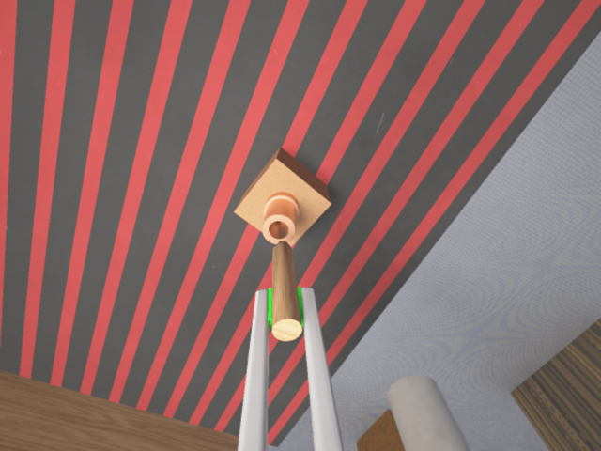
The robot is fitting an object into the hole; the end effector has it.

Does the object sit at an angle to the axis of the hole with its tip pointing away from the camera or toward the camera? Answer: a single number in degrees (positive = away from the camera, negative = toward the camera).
-1
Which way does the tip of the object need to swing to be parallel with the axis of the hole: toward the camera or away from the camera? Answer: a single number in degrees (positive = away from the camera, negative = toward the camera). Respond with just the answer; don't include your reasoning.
1
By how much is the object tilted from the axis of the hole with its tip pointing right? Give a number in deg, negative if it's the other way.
-5
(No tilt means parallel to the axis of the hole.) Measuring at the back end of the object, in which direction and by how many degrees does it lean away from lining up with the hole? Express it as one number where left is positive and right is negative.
-5°
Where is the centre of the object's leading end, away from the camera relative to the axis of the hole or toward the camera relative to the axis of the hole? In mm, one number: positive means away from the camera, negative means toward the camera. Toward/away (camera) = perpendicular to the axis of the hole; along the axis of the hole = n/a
-0.8
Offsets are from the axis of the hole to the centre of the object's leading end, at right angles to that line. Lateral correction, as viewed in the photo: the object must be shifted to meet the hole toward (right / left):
Left
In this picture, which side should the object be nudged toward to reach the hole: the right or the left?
It should be nudged toward the left.
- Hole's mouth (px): (278, 230)
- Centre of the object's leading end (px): (282, 245)
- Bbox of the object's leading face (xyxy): [276, 240, 288, 251]
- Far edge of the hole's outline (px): (277, 239)
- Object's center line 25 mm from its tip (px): (283, 272)
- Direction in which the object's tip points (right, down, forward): [-0.08, -0.46, 0.88]
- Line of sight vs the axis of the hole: 26°
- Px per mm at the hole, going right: 1.6
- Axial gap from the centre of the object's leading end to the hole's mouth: 21.1 mm
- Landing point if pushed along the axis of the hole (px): (284, 229)
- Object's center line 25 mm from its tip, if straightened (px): (279, 270)
